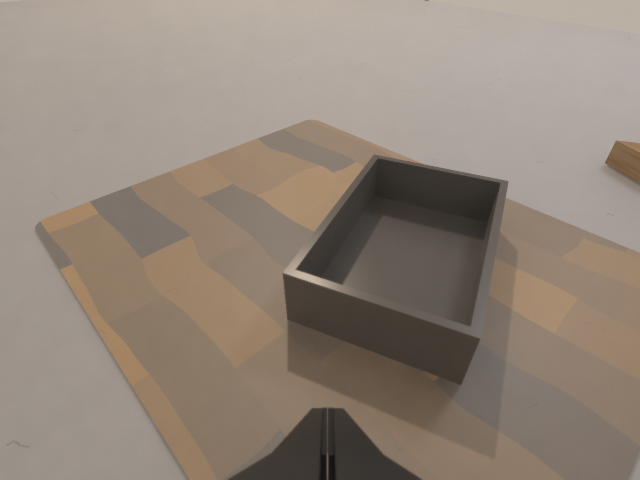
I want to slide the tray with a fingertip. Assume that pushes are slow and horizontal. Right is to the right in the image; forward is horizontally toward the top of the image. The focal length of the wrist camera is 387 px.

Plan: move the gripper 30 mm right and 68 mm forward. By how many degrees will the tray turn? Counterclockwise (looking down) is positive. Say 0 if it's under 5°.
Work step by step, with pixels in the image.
The push goes from [327, 419] to [390, 271].
In the image, it goes mostly up.
The center of mass is at [406, 250]. Projected to the push's height, it's at [409, 235].
The push's line passes through the center of mass.
Pushing up, through the center of mass, slides it with almost no turn.
Answer: 0
